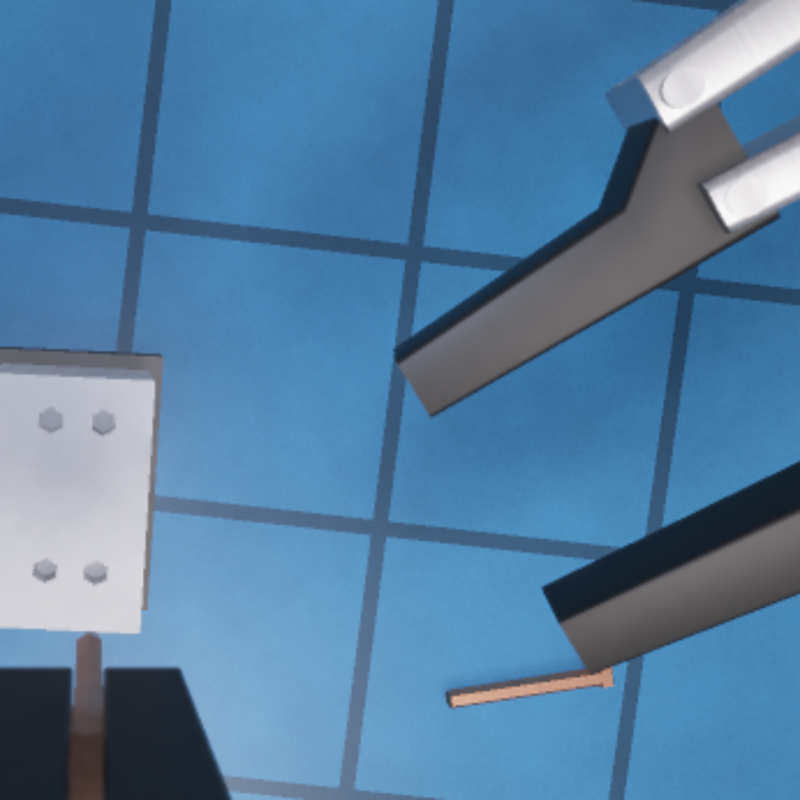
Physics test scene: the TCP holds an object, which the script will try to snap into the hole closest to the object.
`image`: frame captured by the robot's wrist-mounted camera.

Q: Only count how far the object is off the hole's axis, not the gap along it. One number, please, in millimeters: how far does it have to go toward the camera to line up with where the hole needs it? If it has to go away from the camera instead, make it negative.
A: -1.0 mm
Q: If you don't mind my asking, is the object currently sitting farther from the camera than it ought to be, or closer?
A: closer
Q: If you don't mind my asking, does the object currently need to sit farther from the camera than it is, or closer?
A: farther
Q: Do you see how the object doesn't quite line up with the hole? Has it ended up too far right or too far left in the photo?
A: It's ended up too far left.
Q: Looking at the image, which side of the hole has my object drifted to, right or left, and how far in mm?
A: Left, 1.0 mm
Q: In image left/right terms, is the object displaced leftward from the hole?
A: Yes
